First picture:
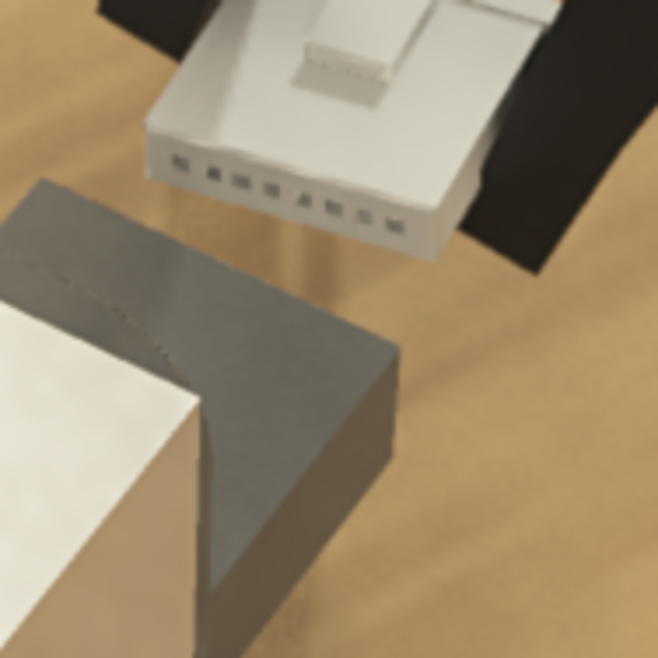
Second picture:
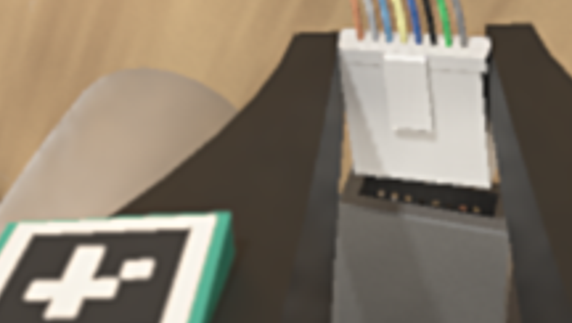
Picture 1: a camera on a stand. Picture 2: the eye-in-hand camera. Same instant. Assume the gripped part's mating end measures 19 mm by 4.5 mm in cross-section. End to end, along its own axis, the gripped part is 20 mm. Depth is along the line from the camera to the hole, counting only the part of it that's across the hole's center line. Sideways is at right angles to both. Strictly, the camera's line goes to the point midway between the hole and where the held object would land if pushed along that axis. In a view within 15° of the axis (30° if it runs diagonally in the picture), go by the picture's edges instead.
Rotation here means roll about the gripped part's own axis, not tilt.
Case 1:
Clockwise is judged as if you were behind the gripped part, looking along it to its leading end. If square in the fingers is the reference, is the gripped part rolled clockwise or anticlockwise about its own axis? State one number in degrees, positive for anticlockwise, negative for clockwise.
-18
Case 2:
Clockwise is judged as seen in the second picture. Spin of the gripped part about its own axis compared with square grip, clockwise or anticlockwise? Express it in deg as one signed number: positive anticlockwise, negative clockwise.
-18
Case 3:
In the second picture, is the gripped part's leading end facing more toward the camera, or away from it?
away
